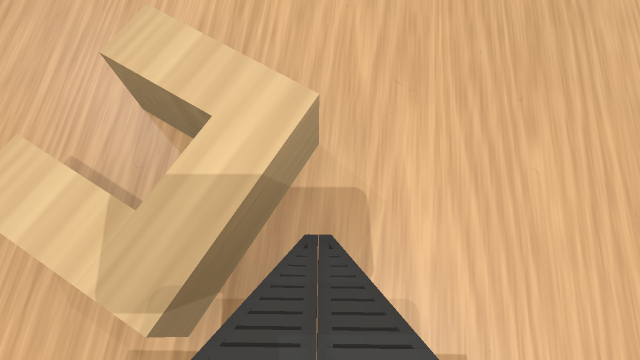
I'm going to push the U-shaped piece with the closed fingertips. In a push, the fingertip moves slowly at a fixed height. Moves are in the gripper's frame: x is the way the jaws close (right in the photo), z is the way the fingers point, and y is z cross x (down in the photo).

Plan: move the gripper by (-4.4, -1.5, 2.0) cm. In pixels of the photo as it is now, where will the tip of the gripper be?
(180, 178)

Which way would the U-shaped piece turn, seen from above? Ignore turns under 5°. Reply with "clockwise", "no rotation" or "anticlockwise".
no rotation
